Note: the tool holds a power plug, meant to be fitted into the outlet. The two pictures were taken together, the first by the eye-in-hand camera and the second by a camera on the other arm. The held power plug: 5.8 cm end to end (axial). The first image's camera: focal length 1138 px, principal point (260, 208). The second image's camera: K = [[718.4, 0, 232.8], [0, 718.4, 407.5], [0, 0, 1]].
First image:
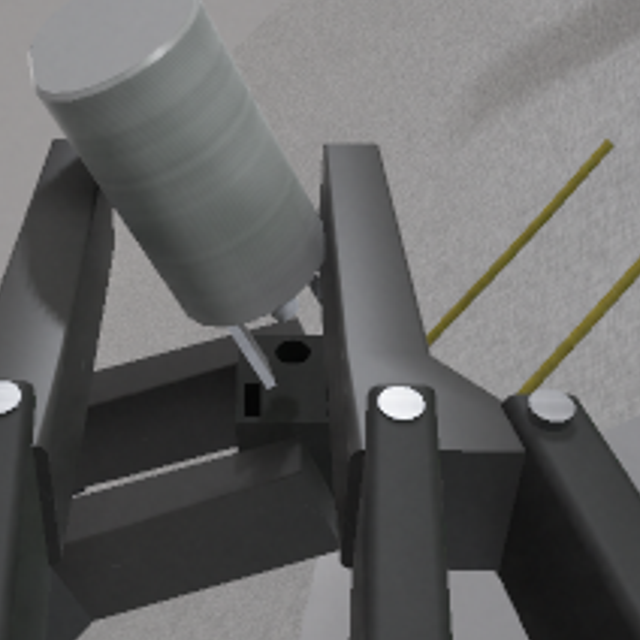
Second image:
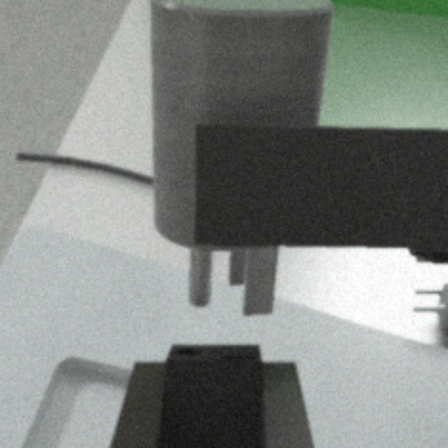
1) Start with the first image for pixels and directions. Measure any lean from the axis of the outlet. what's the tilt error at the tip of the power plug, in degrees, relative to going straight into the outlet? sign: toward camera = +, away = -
-3.5°
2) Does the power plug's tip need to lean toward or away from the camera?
It needs to lean toward the camera.
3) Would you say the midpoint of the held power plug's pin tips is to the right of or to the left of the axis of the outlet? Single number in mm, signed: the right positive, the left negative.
0.6
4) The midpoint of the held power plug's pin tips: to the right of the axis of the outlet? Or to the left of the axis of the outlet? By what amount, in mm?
0.6 mm right
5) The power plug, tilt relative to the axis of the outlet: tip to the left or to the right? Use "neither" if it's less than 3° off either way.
Right
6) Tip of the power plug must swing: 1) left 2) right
1
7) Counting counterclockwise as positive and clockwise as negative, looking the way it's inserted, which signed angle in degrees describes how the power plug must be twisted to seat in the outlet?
-14.6°
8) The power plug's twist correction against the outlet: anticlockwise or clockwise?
The twist correction is clockwise.
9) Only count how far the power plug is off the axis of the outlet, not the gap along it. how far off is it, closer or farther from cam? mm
closer, 2.6 mm
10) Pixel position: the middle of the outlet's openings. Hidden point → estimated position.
(293, 376)
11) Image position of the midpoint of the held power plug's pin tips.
(296, 334)
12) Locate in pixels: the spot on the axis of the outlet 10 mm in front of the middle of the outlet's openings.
(292, 328)
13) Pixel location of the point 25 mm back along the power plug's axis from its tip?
(224, 215)
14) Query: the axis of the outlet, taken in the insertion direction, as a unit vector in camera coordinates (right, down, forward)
[0.03, 0.83, 0.56]
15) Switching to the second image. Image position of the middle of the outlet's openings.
(214, 351)
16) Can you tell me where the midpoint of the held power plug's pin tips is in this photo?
(226, 300)
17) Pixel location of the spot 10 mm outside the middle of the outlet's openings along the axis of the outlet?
(214, 305)
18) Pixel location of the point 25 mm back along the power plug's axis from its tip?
(232, 188)
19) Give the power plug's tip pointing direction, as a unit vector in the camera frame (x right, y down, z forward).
[-0.05, 0.77, 0.63]
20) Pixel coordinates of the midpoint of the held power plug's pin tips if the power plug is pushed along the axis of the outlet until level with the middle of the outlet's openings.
(226, 351)
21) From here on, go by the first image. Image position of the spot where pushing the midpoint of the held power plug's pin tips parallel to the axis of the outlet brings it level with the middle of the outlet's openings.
(297, 388)
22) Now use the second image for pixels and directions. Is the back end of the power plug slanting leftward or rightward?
It slants rightward.
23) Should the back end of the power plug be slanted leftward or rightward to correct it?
It should be slanted leftward.
